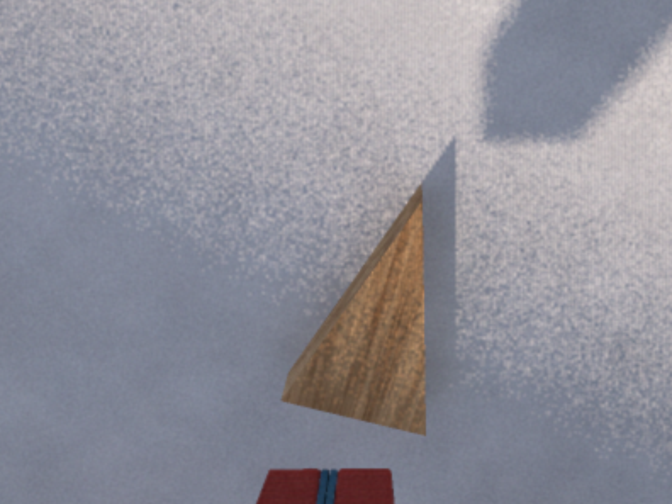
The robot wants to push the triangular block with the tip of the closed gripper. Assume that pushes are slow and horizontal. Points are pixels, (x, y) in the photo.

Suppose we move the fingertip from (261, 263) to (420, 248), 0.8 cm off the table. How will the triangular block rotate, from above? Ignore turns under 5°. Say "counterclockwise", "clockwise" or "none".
clockwise
